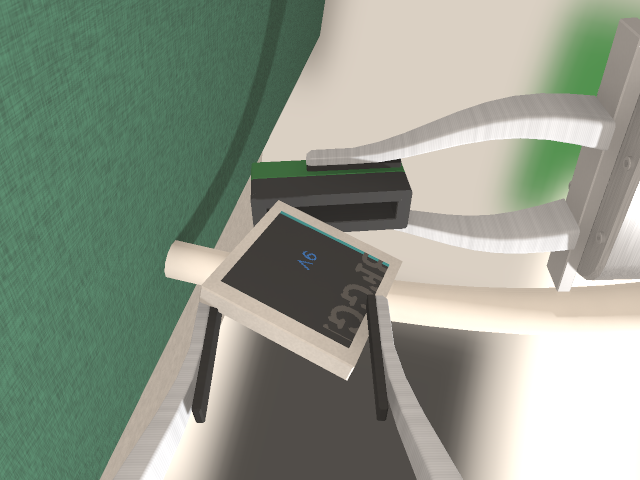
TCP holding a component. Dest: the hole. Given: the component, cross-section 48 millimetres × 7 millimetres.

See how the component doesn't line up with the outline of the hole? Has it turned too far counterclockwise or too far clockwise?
clockwise

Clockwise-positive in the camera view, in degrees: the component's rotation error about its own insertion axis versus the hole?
15°

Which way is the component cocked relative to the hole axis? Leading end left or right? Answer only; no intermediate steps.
right

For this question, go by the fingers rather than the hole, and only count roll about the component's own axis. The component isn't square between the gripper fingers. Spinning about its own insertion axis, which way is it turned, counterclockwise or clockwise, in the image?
clockwise

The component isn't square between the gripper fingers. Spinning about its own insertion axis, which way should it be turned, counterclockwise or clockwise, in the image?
counterclockwise

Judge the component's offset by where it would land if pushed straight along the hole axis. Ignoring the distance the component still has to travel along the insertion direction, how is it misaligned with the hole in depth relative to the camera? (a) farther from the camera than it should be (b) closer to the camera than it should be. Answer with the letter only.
b

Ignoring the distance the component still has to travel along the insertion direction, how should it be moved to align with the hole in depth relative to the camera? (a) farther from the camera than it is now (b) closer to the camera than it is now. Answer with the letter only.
a

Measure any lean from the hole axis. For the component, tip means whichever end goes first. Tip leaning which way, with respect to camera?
Away from the camera.

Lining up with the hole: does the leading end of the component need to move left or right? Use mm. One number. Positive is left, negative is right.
0

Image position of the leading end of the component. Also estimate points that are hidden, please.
(337, 236)

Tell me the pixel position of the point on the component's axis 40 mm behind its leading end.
(287, 311)

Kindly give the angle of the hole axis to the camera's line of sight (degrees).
40°

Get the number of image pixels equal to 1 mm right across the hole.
2.6

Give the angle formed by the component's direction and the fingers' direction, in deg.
24°

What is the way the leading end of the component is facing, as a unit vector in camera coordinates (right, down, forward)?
[0.38, -0.55, 0.74]

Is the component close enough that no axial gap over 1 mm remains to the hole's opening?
no

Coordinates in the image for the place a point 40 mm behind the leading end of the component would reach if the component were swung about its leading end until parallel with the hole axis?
(352, 327)
